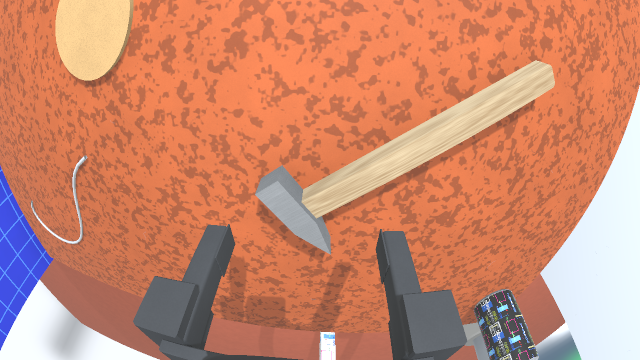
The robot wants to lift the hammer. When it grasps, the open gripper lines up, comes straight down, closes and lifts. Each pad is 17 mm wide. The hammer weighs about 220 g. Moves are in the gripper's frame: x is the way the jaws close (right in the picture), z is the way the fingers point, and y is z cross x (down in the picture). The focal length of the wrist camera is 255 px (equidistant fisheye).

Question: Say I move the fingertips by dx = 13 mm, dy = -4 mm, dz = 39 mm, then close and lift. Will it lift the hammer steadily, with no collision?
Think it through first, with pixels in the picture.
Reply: Open fingertips: (265, 191) and (388, 194)
Their height above the table: 13 mm
Way in: a finger hits the hammer at (264, 203).
Answer: No

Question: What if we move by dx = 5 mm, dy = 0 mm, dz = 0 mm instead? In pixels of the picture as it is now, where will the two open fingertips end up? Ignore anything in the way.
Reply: (240, 234) and (386, 239)

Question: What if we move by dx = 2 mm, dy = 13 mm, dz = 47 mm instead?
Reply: (256, 203) and (368, 206)

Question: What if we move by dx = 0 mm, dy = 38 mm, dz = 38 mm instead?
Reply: (255, 234) and (362, 237)
